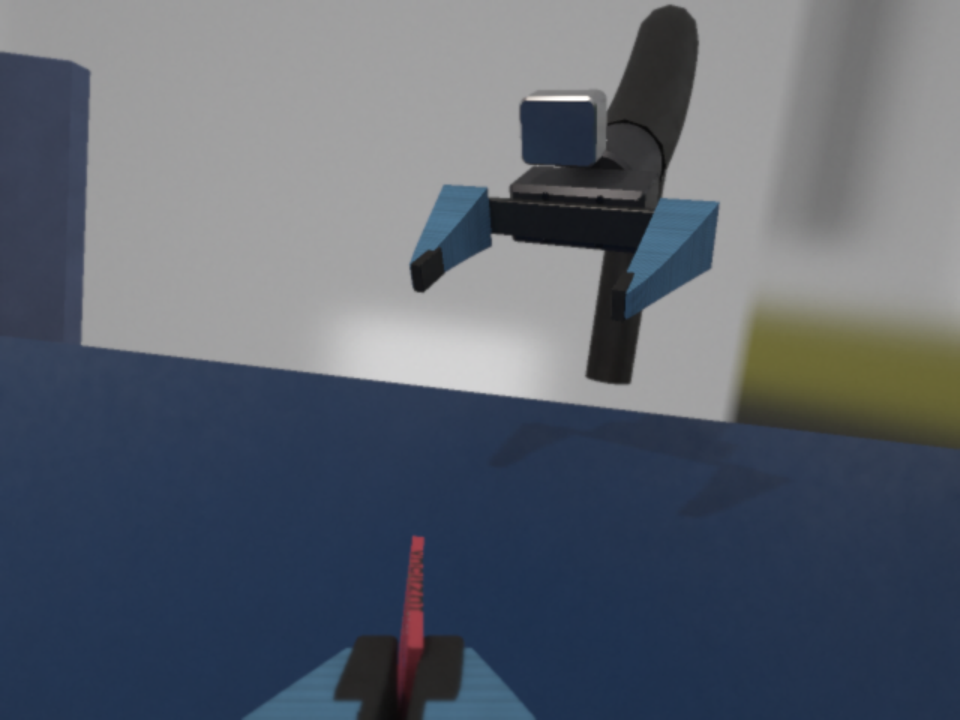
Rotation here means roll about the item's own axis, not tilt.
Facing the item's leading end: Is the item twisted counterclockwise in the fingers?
Yes
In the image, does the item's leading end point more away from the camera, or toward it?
Away
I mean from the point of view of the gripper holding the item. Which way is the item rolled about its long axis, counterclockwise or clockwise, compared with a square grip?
Clockwise
